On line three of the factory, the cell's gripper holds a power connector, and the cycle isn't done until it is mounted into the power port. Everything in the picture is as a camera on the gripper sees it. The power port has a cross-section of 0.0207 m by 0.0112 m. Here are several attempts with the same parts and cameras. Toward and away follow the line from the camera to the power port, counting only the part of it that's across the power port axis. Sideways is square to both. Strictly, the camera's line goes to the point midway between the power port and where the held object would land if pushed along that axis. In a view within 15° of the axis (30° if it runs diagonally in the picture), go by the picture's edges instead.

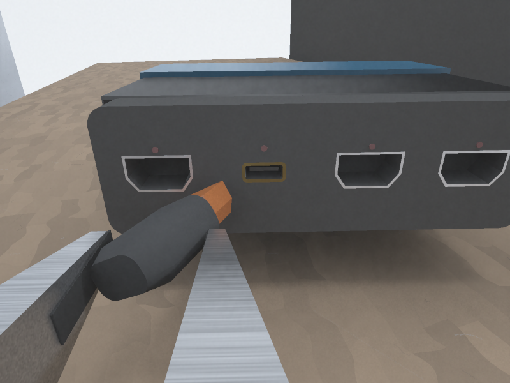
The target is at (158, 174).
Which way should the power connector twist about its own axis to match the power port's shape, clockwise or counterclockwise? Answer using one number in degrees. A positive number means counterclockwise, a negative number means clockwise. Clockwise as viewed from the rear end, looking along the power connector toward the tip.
-29
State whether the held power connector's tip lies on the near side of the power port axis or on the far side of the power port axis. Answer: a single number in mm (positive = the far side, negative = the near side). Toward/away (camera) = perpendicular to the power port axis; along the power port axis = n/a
1.8
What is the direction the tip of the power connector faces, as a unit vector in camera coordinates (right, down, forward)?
[0.35, -0.36, 0.86]

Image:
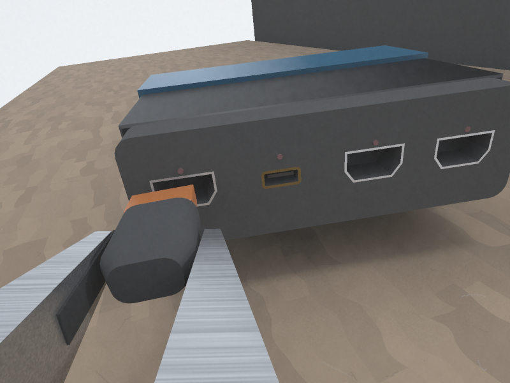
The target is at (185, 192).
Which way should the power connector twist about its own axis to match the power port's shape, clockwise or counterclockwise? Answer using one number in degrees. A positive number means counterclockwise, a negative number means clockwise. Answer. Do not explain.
-2
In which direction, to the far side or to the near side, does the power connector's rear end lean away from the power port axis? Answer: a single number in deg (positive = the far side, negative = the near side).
-6
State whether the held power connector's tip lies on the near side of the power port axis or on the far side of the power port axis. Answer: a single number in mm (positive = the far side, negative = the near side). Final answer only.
1.7
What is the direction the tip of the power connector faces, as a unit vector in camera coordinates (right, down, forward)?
[-0.14, -0.37, 0.92]

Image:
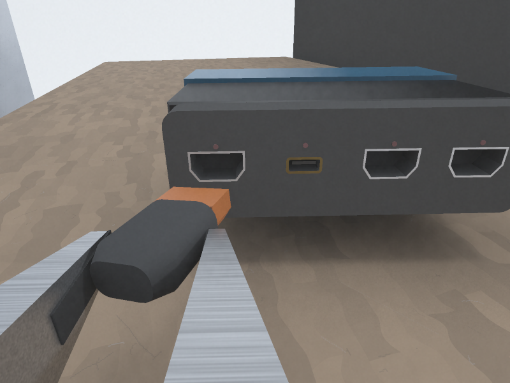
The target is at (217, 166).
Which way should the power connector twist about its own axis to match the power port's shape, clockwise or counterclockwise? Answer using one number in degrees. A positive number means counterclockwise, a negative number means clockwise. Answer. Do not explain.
-5
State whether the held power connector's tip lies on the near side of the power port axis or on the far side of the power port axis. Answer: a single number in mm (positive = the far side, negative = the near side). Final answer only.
3.0
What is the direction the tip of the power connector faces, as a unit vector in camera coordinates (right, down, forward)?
[0.30, -0.40, 0.87]

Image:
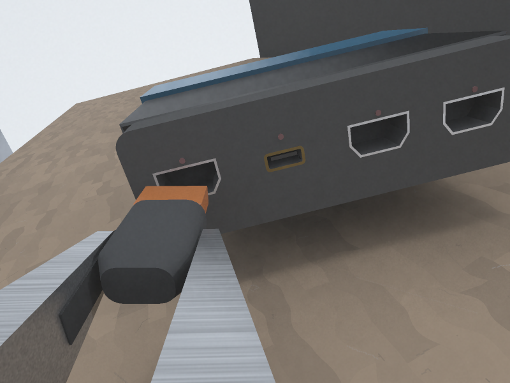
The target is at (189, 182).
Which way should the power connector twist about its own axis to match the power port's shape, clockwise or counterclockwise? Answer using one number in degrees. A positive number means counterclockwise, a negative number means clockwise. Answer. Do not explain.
12
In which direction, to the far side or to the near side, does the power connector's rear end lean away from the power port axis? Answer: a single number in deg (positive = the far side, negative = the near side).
3
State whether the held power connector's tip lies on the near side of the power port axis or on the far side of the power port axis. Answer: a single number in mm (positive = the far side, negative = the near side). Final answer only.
3.6
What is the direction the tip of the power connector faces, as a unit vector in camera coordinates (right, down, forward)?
[0.00, -0.43, 0.90]

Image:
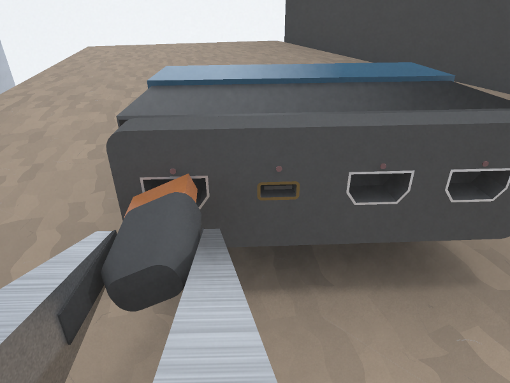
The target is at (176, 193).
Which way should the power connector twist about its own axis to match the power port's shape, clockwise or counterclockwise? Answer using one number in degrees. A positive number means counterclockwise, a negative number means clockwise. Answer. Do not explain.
-22
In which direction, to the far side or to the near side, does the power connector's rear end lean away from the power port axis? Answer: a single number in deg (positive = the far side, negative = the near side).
-2
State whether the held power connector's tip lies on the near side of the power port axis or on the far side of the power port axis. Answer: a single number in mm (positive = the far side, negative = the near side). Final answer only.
0.9
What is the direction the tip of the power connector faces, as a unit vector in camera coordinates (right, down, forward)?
[-0.10, -0.46, 0.88]

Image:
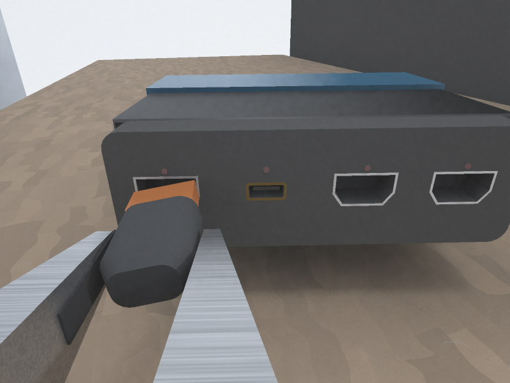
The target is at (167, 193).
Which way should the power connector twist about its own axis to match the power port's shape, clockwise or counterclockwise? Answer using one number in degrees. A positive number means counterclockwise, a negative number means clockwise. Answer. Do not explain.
-9
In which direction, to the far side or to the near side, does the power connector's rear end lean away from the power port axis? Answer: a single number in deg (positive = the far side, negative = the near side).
-2
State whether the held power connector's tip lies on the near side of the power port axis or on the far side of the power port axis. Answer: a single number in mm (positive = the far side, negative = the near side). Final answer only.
-1.8
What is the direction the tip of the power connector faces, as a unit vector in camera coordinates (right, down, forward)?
[-0.10, -0.44, 0.89]

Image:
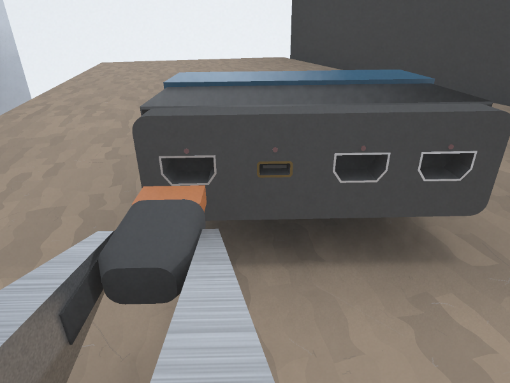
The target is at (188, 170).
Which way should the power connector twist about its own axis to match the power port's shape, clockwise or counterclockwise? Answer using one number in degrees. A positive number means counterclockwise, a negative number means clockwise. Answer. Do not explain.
0
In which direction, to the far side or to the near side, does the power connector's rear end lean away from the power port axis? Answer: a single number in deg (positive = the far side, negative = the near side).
0
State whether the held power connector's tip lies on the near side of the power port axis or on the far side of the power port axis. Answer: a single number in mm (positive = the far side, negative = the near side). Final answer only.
0.0
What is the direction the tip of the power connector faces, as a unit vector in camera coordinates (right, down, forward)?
[-0.02, -0.43, 0.90]

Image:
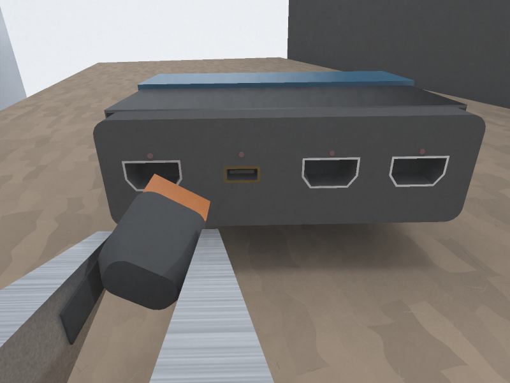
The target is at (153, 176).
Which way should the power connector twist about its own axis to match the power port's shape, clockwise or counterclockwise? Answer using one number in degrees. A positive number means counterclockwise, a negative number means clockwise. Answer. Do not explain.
31
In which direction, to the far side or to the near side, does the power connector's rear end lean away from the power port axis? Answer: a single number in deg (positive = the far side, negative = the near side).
0
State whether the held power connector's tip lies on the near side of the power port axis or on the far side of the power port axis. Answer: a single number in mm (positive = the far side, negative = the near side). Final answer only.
-7.3
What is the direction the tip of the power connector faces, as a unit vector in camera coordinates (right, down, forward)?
[-0.02, -0.43, 0.90]
